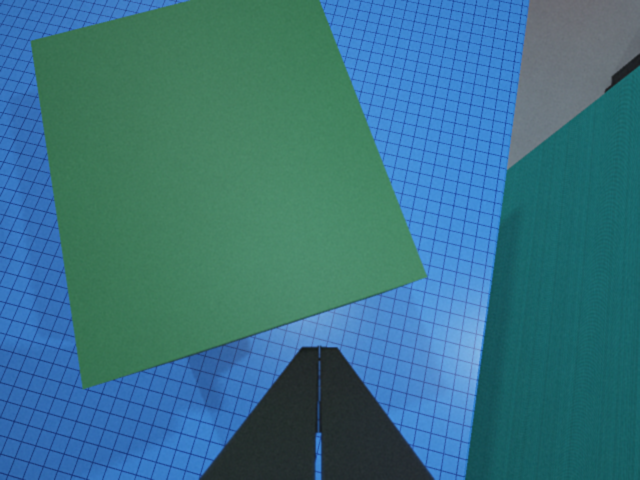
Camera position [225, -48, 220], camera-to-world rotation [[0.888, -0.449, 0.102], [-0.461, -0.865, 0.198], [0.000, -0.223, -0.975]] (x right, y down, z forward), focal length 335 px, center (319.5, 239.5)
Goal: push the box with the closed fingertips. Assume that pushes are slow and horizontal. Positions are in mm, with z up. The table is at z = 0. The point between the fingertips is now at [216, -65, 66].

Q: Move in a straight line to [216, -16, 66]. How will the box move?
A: It slides along with almost no turn.

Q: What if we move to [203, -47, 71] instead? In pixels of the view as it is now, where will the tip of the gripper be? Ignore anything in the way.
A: [272, 339]

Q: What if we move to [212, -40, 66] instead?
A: [285, 315]
